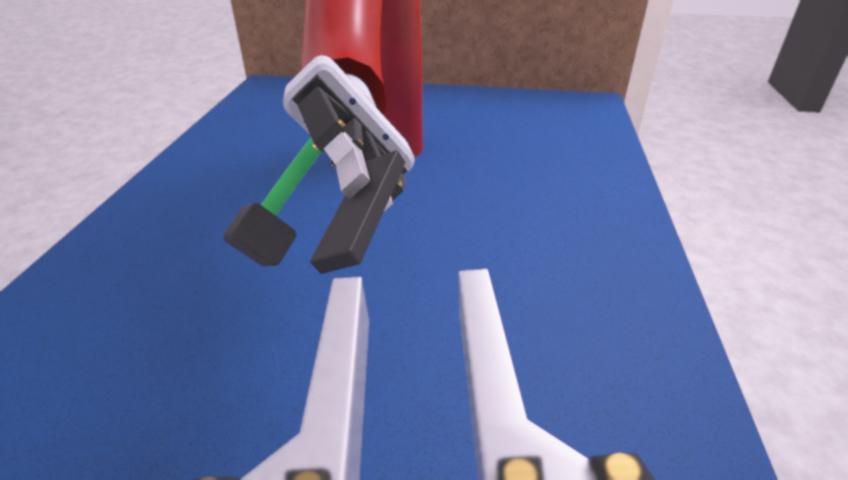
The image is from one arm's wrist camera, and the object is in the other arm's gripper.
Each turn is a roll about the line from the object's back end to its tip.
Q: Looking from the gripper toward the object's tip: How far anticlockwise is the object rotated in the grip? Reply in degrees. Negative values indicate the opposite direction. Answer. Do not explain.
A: 9
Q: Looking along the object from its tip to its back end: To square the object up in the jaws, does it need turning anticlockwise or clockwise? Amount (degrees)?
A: Anticlockwise, 9°
